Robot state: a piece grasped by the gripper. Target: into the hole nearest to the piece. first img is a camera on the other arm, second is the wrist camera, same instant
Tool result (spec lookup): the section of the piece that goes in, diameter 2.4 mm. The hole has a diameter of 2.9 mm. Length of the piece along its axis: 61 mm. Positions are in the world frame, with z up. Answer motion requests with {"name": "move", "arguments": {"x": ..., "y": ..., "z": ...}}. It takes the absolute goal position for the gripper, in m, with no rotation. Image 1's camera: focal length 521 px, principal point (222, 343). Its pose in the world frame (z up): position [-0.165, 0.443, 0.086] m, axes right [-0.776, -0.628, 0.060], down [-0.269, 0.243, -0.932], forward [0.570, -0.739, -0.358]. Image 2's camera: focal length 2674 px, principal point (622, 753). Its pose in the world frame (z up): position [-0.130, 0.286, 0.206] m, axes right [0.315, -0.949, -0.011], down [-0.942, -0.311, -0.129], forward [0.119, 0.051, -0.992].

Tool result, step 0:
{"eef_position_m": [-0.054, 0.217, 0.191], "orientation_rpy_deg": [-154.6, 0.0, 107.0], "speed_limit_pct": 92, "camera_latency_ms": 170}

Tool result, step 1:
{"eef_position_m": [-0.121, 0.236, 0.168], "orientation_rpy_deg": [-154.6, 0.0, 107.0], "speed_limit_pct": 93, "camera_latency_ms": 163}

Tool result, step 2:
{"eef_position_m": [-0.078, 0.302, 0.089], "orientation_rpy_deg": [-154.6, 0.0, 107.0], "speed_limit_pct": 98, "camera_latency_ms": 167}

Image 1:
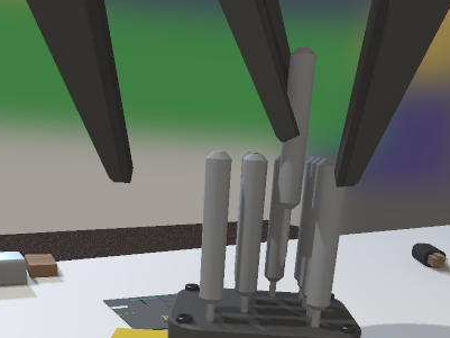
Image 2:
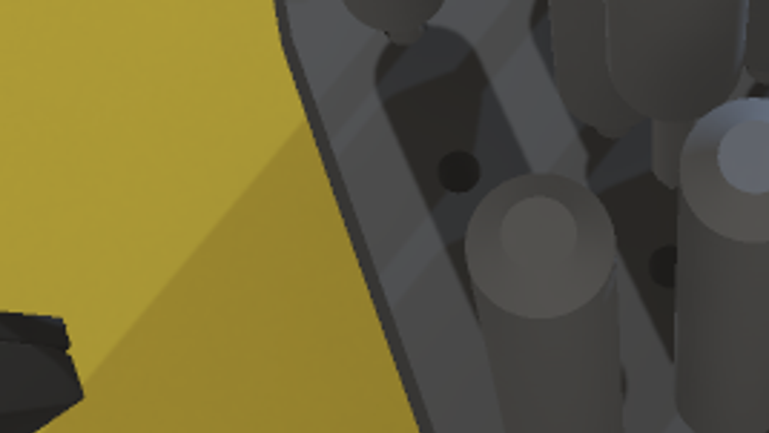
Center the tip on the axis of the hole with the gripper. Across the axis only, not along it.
{"name": "move", "arguments": {"x": -0.078, "y": 0.302, "z": 0.089}}

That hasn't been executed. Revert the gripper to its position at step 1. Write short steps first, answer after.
Now at [-0.078, 0.302, 0.089]
Move by [-0.043, -0.066, 0.079]
x: -0.078 - 0.043 = -0.121
y: 0.302 - 0.066 = 0.236
z: 0.089 + 0.079 = 0.168
=> {"name": "move", "arguments": {"x": -0.121, "y": 0.236, "z": 0.168}}
